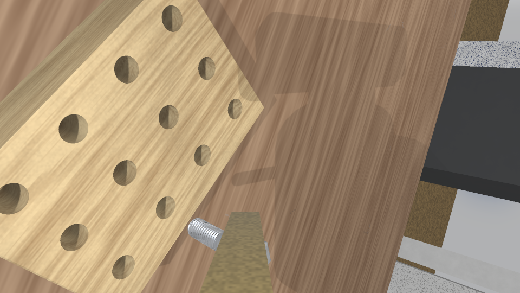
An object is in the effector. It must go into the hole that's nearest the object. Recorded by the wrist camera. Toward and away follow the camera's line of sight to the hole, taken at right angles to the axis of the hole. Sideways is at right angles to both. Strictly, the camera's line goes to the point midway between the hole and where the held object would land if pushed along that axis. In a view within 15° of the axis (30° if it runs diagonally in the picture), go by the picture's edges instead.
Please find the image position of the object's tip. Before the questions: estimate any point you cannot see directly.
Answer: [195, 227]

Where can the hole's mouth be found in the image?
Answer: [165, 207]

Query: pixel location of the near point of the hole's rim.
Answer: [157, 203]

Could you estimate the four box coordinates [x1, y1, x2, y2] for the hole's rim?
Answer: [155, 196, 175, 218]

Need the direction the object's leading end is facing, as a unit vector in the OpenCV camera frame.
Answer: [-0.65, -0.15, 0.74]

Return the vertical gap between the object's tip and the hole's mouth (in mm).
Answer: 12.0 mm

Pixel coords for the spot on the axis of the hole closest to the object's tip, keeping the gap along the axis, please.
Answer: [190, 218]

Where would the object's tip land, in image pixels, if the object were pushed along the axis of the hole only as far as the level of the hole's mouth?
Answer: [170, 215]

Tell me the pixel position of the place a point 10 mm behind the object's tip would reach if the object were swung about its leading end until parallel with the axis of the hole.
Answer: [219, 238]

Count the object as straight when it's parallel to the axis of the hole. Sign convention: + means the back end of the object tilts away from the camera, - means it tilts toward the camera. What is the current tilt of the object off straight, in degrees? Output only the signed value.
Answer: -8

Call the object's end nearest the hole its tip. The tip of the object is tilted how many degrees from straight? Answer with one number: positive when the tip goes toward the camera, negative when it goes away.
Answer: -8°

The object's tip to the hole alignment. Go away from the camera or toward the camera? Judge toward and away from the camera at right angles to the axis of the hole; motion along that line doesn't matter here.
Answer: toward

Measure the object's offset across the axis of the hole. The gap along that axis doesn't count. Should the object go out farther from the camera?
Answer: No

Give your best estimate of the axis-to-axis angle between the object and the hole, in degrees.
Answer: 9°
